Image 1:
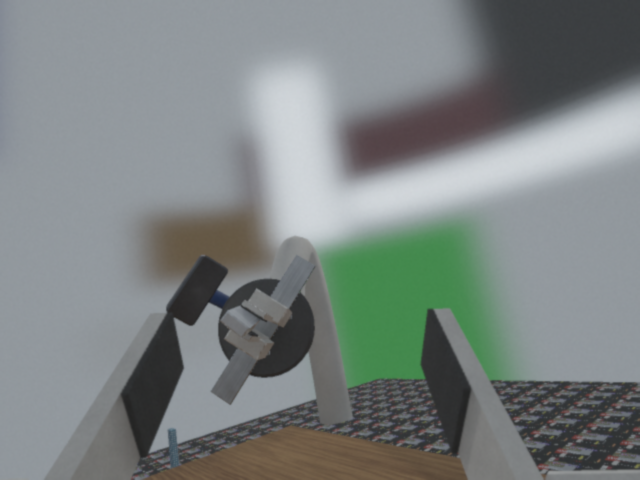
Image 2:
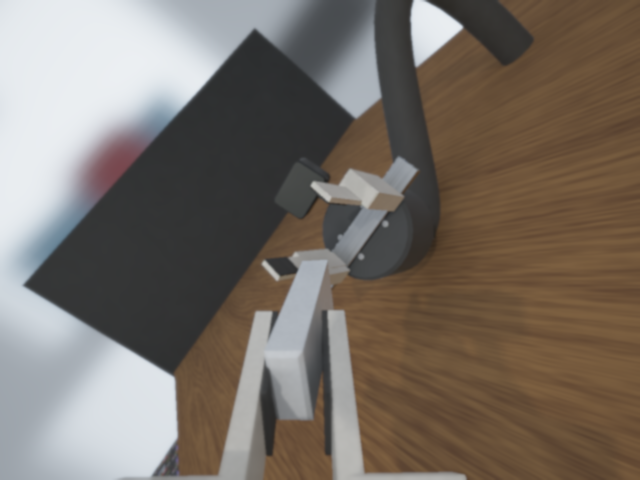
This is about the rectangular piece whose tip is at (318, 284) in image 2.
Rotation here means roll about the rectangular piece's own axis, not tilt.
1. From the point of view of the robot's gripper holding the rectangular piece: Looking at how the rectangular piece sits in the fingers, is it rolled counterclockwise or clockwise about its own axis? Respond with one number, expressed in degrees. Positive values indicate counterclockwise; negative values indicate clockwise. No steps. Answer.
+6

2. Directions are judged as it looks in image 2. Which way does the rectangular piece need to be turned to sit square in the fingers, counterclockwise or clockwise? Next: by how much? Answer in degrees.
6° clockwise

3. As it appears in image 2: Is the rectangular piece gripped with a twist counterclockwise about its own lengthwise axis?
yes
